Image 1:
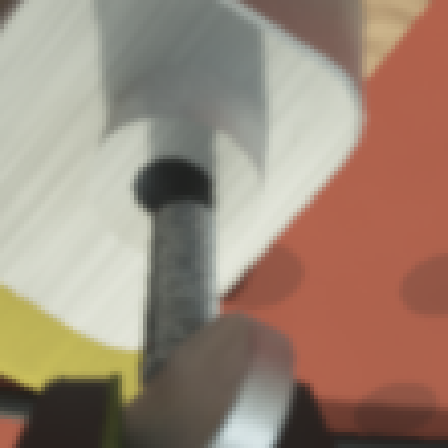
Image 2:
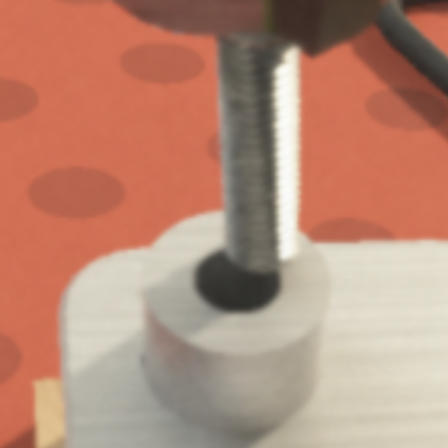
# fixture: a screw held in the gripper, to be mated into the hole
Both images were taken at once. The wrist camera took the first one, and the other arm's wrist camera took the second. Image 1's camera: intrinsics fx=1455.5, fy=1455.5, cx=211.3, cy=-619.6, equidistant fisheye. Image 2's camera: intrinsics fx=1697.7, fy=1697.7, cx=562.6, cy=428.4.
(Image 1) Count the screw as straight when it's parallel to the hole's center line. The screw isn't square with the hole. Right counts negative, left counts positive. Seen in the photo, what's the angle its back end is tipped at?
-6°
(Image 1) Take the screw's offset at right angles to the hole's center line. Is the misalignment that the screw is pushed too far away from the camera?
Yes
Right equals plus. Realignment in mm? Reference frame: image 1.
-2 mm
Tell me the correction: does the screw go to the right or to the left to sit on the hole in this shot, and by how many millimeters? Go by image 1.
To the left, 2 millimeters
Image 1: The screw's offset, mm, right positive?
2 mm
